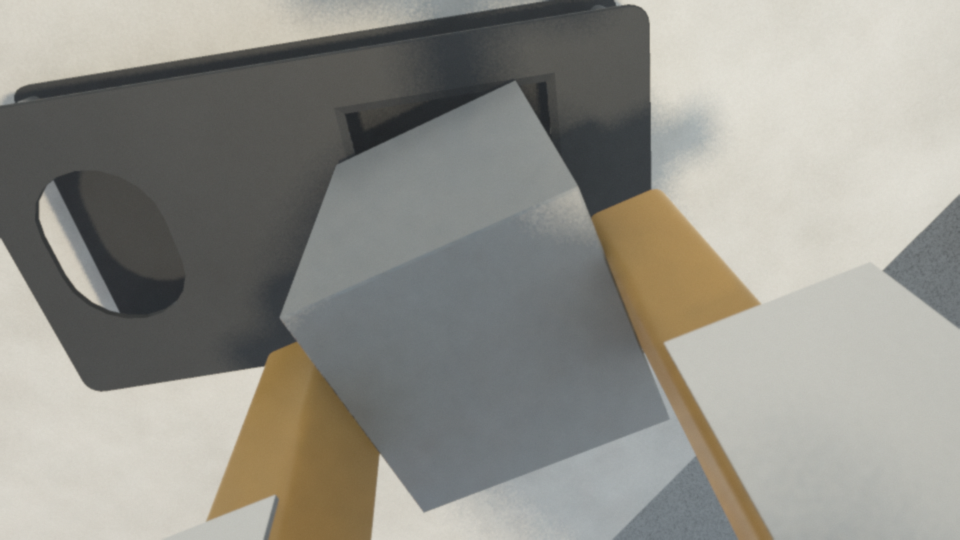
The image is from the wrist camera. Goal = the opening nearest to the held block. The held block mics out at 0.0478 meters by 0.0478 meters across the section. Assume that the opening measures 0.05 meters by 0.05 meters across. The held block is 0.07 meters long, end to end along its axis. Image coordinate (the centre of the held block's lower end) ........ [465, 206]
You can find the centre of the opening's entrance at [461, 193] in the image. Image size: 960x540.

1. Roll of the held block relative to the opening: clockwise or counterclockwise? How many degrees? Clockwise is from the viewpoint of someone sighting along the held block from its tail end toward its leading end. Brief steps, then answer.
Across its leading end, its midline runs from [383, 243] to [551, 167]
Matched to the opening, that would run from [374, 220] to [557, 191]
So it's rolled about 16° counterclockwise
Answer: counterclockwise, 16°

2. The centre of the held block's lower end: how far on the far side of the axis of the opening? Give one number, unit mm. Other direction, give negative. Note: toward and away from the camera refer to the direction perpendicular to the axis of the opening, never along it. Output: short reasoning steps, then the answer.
Leading end at [465, 206], opening at [461, 193]
Gap along the axis ≈ 4.0 mm
Pushed straight in, it lands at [464, 200]
Its miss has a component of 7.1 px to the far side
Scale that way ≈ 3.55 px/mm
Offset = 7.1 / 3.55 = 2.0 mm
Answer: 2.0

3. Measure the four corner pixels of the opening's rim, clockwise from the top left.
[344, 114], [547, 82], [563, 261], [387, 289]

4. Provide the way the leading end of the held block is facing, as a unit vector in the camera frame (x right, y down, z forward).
[-0.08, -0.48, 0.88]

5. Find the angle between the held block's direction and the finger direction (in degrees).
1°

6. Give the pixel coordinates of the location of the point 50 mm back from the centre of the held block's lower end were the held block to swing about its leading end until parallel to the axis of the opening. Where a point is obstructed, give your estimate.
[478, 309]
